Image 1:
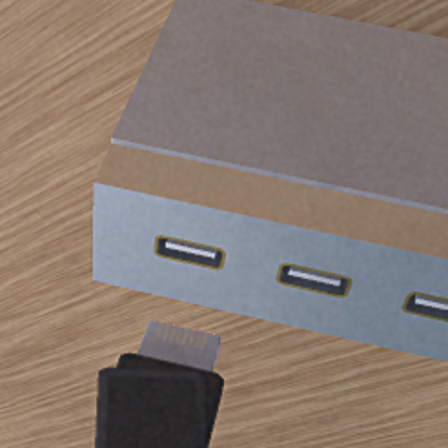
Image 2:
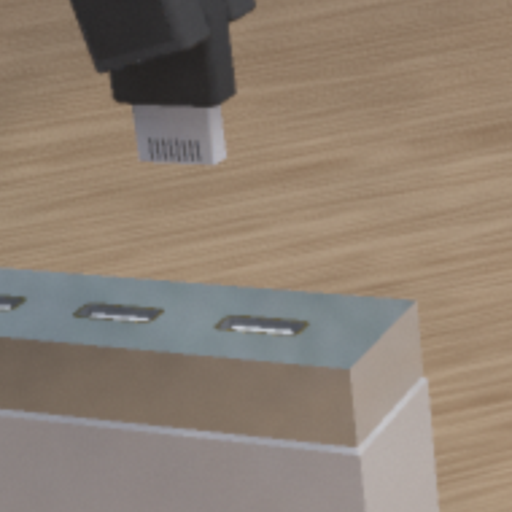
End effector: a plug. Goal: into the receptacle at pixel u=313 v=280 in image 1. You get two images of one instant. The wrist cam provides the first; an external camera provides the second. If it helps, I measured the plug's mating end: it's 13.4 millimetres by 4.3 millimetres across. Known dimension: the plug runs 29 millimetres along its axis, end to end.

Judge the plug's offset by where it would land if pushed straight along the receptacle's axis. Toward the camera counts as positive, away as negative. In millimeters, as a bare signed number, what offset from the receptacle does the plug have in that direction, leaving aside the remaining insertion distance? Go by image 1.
9.2
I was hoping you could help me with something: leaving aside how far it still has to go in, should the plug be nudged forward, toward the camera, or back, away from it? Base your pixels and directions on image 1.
back
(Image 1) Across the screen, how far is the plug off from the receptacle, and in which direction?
21.7 mm to the left
